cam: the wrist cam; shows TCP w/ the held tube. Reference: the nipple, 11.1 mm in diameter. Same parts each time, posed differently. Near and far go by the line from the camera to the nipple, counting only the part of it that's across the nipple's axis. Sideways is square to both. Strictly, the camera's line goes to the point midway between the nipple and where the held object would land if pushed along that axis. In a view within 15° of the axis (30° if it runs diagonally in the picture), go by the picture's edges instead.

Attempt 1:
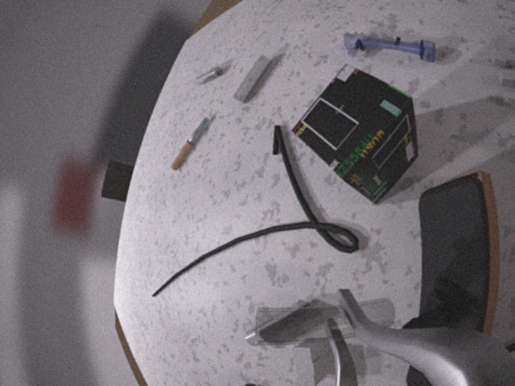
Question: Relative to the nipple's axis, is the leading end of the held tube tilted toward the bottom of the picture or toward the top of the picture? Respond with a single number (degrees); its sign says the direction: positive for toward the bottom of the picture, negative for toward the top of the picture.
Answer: 5

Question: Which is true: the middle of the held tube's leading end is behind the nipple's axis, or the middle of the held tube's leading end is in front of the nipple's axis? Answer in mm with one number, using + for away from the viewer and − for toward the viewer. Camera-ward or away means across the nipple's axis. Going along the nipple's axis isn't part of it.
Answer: 6

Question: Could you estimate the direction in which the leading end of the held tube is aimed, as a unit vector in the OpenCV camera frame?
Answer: [1.00, 0.07, 0.03]

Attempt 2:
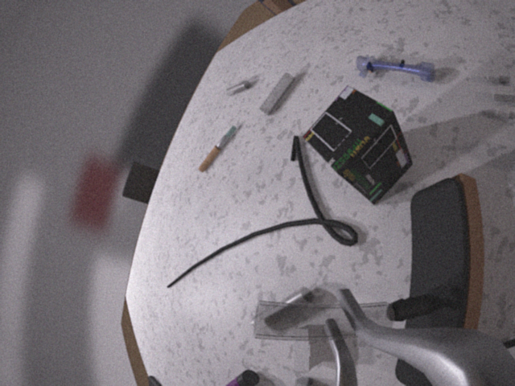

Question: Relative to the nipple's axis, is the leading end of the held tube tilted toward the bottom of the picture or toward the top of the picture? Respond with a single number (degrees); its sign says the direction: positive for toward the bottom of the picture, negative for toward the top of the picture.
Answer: 2

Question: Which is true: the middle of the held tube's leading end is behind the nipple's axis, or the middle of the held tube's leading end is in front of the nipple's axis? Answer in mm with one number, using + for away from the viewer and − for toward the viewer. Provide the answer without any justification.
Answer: -2

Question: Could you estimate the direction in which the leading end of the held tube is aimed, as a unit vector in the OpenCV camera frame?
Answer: [0.99, 0.15, 0.01]

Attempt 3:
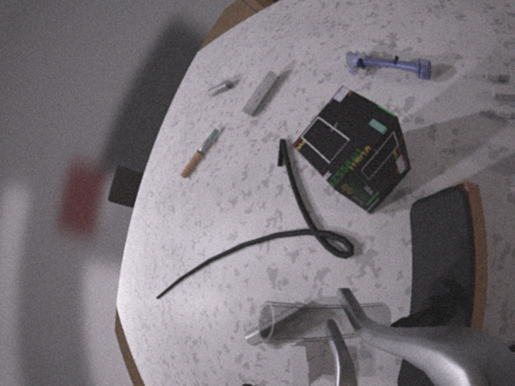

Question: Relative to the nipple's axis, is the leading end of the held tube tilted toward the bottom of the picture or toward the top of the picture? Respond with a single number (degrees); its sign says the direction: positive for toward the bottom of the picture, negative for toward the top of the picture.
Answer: 4

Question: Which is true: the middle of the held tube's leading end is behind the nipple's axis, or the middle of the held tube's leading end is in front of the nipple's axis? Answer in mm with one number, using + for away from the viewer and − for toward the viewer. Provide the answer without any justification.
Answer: 5

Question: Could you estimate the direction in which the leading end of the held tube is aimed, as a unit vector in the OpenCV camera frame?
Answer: [0.95, 0.26, 0.20]

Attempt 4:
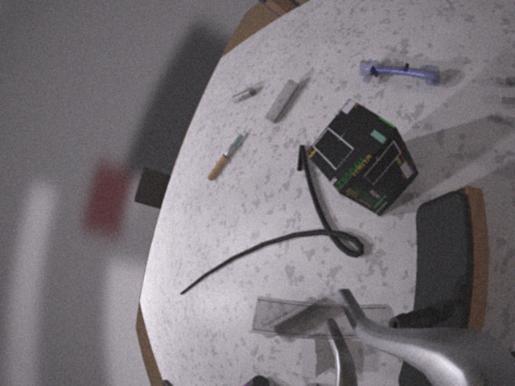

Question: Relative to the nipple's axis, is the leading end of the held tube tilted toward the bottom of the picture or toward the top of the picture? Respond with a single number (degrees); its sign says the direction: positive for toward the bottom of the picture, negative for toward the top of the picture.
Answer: 5

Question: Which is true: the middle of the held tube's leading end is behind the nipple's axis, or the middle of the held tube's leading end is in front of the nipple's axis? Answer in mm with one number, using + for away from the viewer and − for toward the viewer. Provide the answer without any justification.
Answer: -6

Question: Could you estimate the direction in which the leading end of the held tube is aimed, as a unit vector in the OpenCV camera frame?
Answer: [0.98, 0.16, -0.08]
